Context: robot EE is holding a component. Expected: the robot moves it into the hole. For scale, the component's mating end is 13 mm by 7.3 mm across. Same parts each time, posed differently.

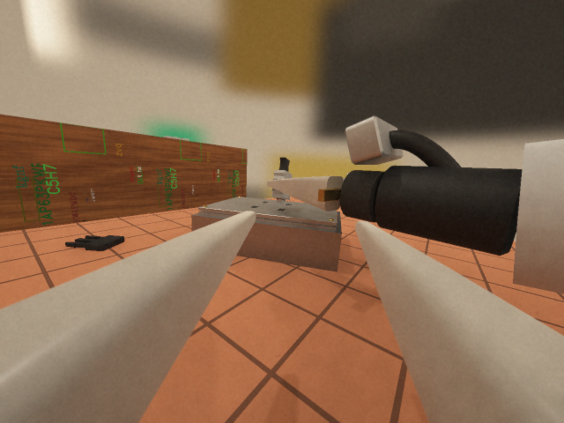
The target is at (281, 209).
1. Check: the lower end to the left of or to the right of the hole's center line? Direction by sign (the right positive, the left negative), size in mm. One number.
-1.8
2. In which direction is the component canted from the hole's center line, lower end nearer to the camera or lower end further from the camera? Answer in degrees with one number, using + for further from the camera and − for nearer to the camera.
-12.8

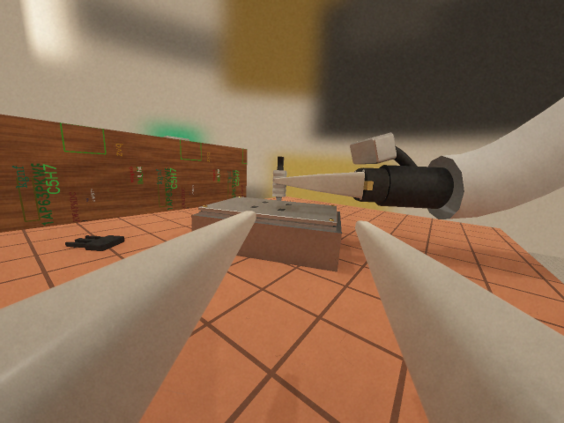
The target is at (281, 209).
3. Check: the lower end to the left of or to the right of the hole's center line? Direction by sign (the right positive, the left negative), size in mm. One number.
-3.9
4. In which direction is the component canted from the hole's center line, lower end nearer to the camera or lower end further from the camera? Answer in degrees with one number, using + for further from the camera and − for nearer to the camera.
-2.7

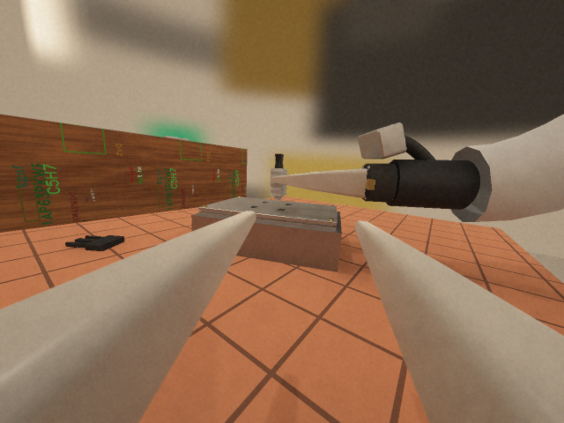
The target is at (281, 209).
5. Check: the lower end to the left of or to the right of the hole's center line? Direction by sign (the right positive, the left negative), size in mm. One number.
-4.5
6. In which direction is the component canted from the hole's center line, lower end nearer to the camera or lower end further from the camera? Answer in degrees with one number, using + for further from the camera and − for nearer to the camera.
-0.3

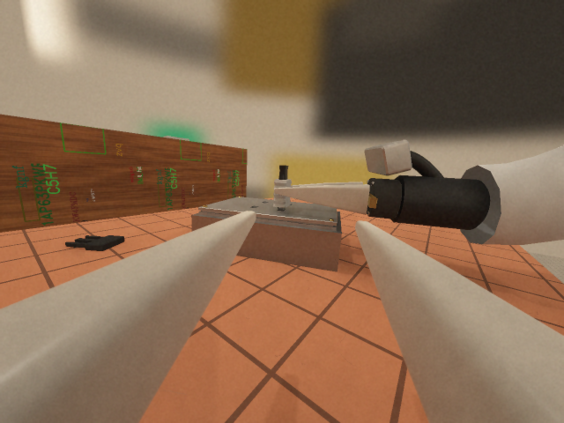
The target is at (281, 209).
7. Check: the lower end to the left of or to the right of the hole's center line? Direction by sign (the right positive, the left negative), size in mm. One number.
0.0
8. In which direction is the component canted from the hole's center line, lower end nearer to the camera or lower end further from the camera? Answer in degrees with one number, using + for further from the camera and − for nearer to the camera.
0.0

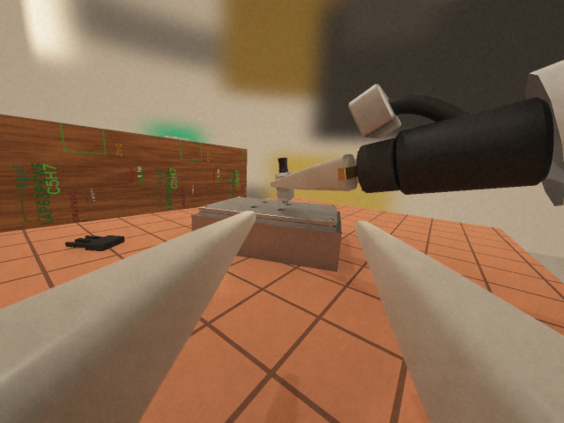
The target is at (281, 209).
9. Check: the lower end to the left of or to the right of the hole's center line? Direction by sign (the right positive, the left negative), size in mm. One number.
5.7
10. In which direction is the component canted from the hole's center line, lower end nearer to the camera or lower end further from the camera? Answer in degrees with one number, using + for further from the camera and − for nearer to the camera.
2.0

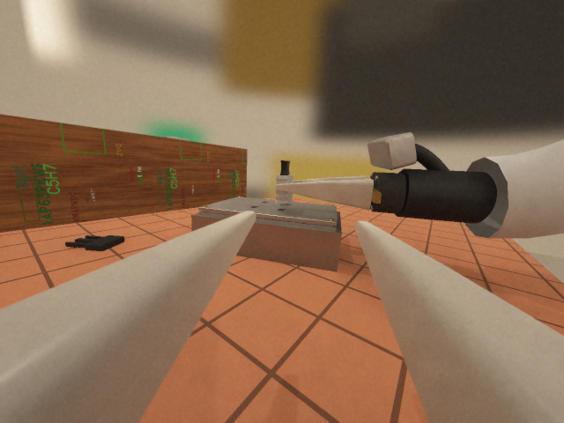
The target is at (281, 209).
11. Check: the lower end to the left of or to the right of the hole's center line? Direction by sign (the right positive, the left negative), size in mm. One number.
2.5
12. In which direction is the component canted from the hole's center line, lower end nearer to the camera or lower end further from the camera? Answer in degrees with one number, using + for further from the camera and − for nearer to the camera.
1.8

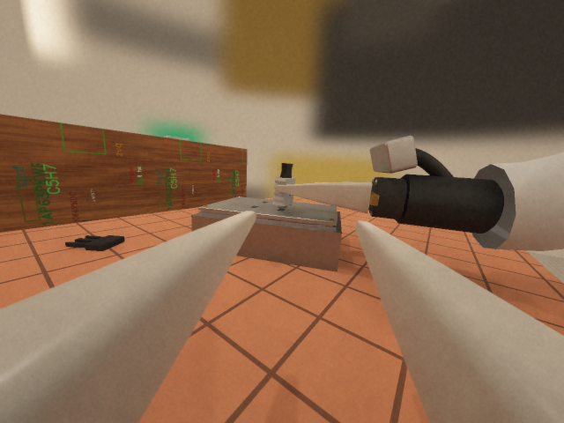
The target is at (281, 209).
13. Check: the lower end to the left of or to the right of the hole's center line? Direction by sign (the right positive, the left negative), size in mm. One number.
1.0
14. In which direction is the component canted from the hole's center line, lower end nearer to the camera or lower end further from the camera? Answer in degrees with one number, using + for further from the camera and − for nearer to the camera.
2.2

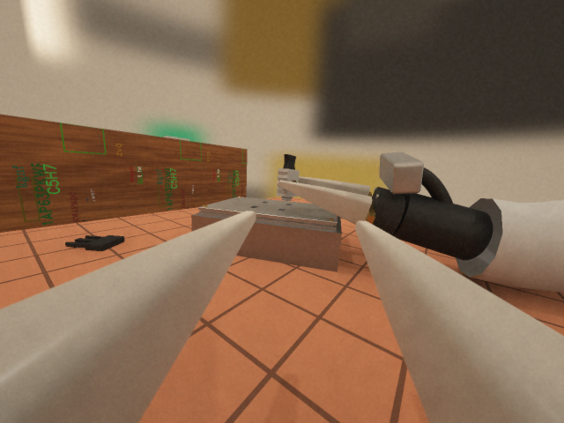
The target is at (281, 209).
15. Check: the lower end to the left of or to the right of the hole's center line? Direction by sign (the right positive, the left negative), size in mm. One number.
5.8
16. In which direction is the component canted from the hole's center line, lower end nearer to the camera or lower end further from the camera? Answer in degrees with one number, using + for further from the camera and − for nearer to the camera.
-4.0
